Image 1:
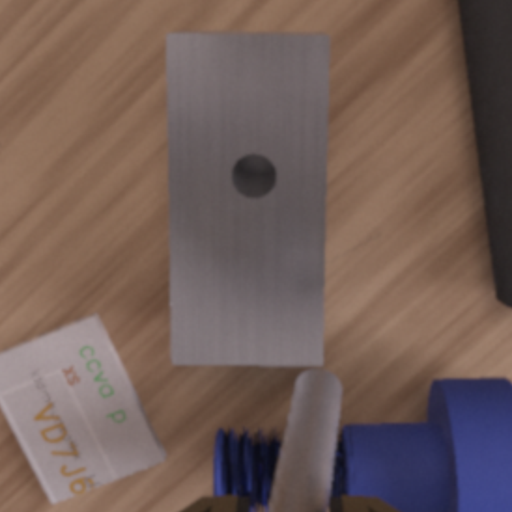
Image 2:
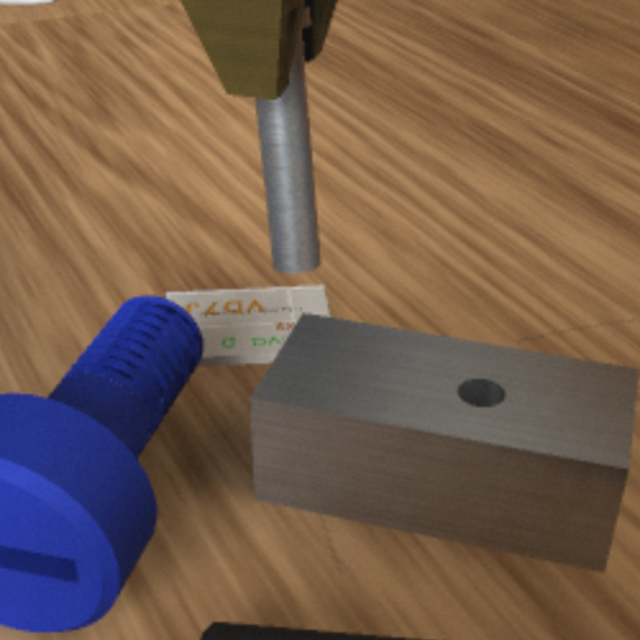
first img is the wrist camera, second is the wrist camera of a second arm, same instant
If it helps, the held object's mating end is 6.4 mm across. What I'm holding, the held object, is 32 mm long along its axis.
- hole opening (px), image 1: (254, 176)
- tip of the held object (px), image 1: (318, 388)
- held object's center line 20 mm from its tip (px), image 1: (301, 489)
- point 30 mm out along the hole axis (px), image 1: (243, 226)
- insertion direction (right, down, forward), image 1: [0.00, -0.19, 0.98]
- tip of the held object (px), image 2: (297, 264)
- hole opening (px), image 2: (481, 392)
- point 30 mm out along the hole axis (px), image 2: (503, 204)
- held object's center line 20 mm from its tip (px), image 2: (282, 109)
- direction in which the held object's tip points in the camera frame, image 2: [0.07, 0.88, 0.47]
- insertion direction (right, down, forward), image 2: [-0.02, 0.80, 0.60]
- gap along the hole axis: 22.1 mm
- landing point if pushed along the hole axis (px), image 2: (298, 400)
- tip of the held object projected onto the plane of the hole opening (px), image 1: (313, 326)
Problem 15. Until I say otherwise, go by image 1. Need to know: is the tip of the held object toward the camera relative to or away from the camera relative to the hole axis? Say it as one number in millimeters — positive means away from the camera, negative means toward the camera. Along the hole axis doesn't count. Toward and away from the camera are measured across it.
24.8
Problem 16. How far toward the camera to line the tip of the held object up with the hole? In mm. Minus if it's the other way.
24.8
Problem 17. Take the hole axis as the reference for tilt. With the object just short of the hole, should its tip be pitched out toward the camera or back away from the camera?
Back away from the camera
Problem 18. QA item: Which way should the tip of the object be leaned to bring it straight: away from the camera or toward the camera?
The tip should be leaned 7° away from the camera.
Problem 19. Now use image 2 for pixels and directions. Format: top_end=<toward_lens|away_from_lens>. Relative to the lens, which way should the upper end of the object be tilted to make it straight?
top_end=toward_lens
